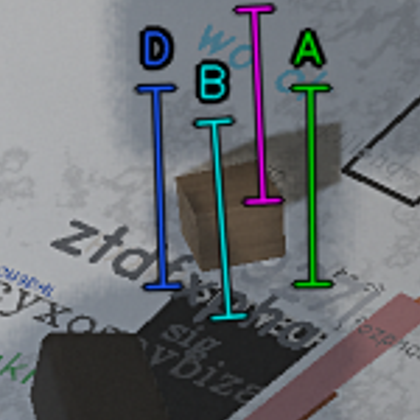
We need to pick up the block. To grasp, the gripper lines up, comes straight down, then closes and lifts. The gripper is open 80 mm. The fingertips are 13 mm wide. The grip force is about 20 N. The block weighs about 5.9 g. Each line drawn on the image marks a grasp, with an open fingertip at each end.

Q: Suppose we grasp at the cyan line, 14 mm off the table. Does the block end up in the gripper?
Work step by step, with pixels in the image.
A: Open fingertips: (213, 122) and (228, 316)
Way in: clear.
The fingers overlap it by 3 mm from their tips.
Width at the pads: 23 mm
Once gripped, the pads press on it head-on.
Weight: about 5.9 g
Center of mass: (229, 216), 4 mm horizontally from the middle of where it's gripped
The pads can hold that.
Answer: Yes
